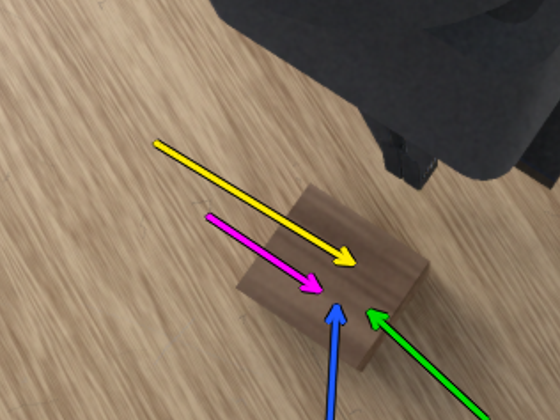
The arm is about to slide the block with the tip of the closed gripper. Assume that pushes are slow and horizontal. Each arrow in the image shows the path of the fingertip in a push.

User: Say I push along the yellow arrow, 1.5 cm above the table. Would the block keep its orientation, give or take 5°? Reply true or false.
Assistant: false
